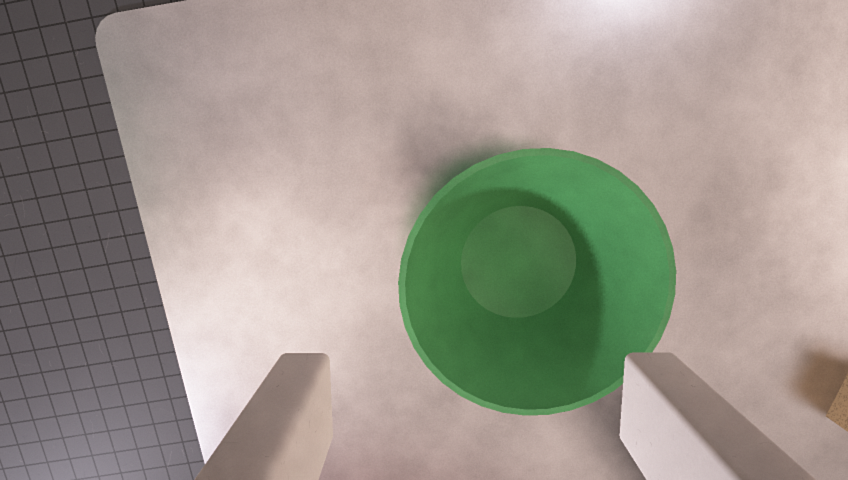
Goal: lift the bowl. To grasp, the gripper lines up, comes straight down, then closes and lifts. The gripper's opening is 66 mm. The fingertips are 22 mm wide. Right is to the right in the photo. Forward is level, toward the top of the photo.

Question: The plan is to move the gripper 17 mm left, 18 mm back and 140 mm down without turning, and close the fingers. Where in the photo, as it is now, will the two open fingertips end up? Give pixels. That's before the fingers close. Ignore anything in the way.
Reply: (352, 293) and (484, 293)

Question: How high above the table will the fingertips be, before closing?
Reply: 64 mm

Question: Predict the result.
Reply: The fingers miss it, and close on air.

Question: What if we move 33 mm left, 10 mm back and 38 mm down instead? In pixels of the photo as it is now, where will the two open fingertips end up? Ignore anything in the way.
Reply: (248, 364) and (464, 364)

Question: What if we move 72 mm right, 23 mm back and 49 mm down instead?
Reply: (581, 390) and (785, 390)

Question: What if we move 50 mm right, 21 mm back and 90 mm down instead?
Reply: (498, 338) and (661, 338)

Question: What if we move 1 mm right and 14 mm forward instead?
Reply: (332, 337) and (626, 337)

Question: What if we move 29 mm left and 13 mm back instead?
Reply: (211, 445) and (492, 445)

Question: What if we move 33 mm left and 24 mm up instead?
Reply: (132, 456) and (488, 457)

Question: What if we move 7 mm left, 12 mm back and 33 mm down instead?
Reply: (330, 378) and (554, 378)

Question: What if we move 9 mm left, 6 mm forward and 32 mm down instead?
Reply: (321, 323) and (551, 322)
